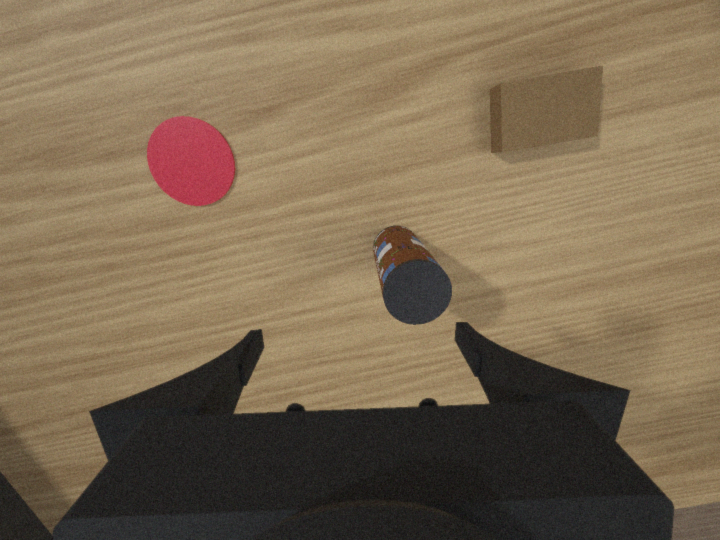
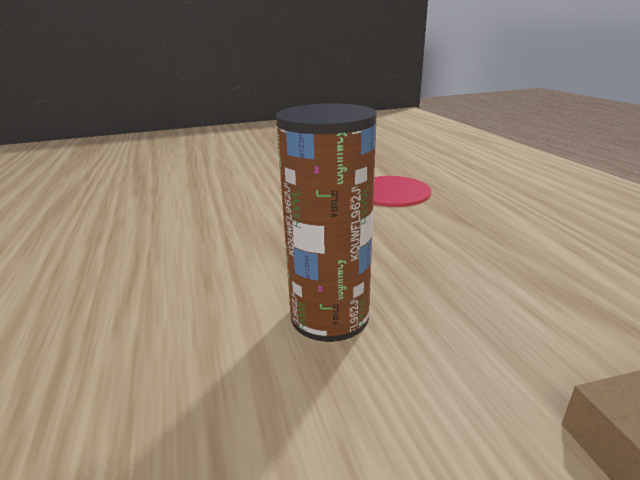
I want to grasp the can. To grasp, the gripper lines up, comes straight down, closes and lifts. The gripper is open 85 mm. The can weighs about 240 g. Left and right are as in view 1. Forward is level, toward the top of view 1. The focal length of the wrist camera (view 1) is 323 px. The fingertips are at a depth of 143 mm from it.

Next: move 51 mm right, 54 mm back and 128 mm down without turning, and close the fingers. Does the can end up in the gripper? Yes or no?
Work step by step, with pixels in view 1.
Open fingertips: (366, 314) and (462, 311)
Their height above the table: 107 mm
Way in: clear.
The fingers overlap it by 27 mm from their tips.
They meet a corner or a slope.
That's too steep for friction to hold.
Answer: No

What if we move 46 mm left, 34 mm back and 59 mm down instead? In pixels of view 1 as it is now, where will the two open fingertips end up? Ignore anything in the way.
(221, 336) and (352, 331)

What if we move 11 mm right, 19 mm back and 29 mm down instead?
(301, 340) and (456, 334)
